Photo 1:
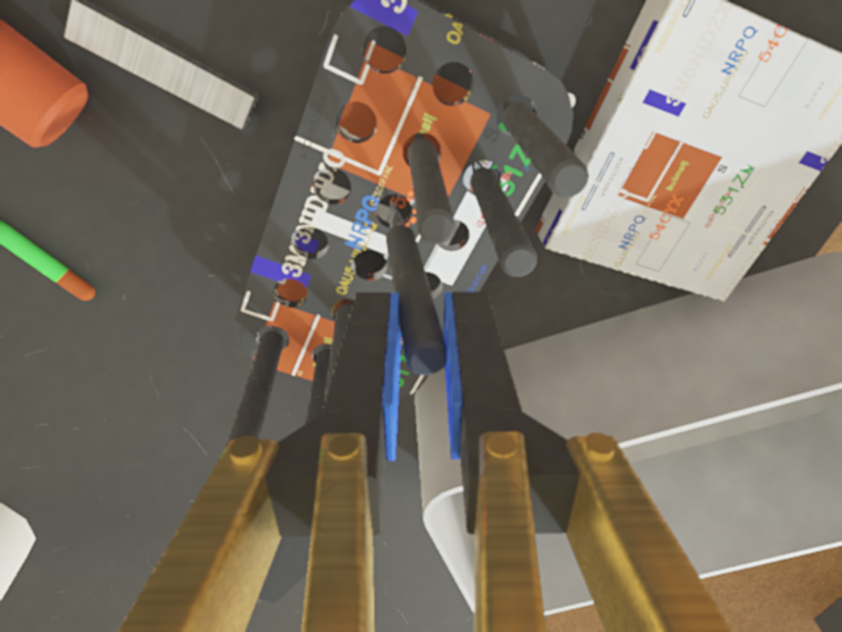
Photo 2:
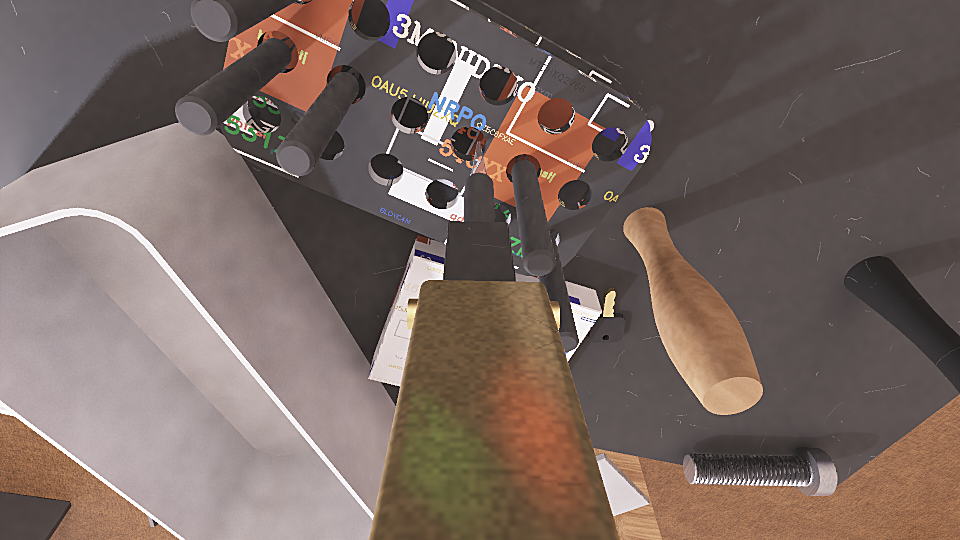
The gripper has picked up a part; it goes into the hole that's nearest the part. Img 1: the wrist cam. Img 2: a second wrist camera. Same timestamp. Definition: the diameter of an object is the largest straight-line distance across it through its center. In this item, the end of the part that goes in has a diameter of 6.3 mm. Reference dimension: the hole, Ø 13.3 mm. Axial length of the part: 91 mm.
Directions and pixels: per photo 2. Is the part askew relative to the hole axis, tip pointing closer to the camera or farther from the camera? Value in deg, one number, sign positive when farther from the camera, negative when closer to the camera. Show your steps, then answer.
Tip at (478, 142)
30 mm back along its center line: (479, 185)
If it were straight, that would be at (479, 179)
The difference has a component of 6.1 px farther from the camera
At about 2.83 px/mm, that's 6.1 / 2.83 = 2.2 mm
Its tail end leans asin(2.2 / 30) = 4° that way, so its tip points closer to the camera
So: -4

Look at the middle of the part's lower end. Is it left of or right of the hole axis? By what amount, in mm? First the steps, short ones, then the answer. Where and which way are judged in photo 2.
Tip at (478, 142), hole at (468, 144)
Gap along the axis ≈ 0.2 mm
Pushed straight in, it lands at (478, 142)
Its miss has a component of 10.3 px right
Scale that way ≈ 2.71 px/mm
Offset = 10.3 / 2.71 = 3.8 mm
So: Right, 3.8 mm
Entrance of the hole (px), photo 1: (394, 211)
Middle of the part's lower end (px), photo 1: (392, 202)
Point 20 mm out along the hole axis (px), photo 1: (395, 236)
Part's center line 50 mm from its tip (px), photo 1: (407, 270)
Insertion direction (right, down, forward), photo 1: [-0.06, -0.55, 0.83]
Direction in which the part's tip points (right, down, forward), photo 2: [0.00, -0.65, 0.76]
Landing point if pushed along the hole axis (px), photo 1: (392, 201)

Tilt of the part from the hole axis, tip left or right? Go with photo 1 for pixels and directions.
Left

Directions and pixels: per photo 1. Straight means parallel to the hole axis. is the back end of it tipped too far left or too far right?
right

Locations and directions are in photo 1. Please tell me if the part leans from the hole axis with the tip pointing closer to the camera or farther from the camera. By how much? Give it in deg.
0°

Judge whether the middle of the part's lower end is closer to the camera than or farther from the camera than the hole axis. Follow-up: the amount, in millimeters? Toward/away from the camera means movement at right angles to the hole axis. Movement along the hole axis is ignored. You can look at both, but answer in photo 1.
Closer, 3.8 mm
